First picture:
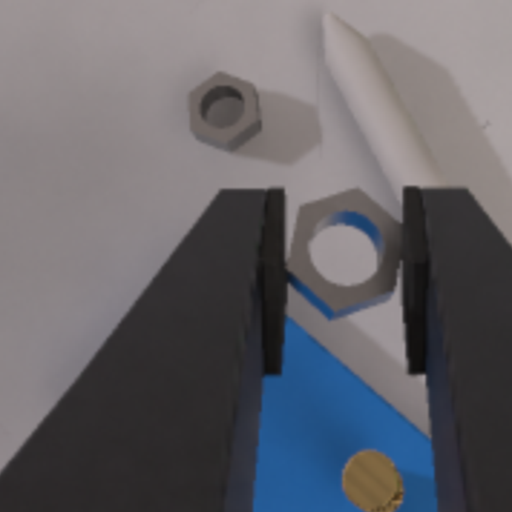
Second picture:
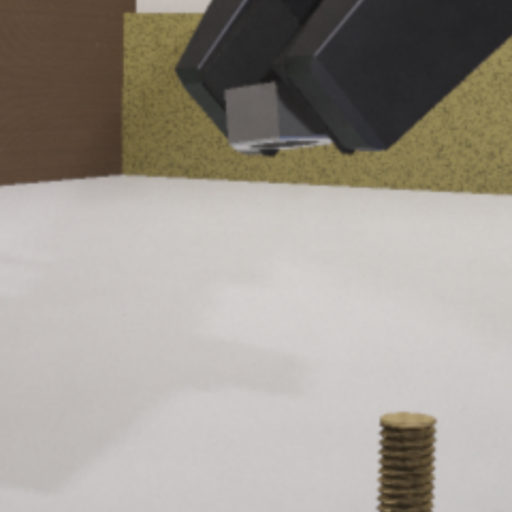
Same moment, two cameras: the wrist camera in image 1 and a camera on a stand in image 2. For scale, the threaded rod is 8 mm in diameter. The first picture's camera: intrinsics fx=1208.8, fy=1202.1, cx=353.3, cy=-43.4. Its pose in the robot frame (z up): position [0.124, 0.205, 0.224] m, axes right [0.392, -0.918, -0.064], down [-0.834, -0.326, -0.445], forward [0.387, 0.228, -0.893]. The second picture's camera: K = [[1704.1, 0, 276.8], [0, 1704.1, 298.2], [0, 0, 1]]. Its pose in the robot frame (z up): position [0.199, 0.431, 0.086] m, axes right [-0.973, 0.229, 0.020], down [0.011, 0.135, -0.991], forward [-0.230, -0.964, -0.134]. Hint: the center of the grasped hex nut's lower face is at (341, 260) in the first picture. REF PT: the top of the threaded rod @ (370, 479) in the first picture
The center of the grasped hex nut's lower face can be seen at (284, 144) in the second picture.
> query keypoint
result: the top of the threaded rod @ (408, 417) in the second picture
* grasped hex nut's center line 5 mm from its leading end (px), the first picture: (345, 251)
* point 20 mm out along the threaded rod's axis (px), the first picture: (361, 470)
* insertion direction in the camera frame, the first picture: [0.06, 0.45, 0.89]
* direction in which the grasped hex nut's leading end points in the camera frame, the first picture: [-0.09, 0.44, 0.89]
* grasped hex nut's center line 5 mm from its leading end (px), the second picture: (281, 103)
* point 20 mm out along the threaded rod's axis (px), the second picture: (412, 268)
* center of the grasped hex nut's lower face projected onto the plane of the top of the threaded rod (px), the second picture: (278, 438)
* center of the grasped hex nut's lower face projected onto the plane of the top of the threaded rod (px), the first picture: (359, 314)
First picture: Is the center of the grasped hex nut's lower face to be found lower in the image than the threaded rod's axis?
no
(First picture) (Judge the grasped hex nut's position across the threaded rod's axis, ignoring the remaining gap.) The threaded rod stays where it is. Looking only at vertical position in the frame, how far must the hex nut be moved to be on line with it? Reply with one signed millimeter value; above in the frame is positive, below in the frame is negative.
-23 mm
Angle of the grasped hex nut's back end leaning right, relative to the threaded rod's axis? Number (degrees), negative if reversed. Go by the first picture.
9.1
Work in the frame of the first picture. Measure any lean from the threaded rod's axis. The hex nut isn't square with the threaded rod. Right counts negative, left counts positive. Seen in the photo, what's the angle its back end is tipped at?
-9.1°
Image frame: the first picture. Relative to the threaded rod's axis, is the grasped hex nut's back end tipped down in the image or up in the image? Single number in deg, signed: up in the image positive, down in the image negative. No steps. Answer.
0.0
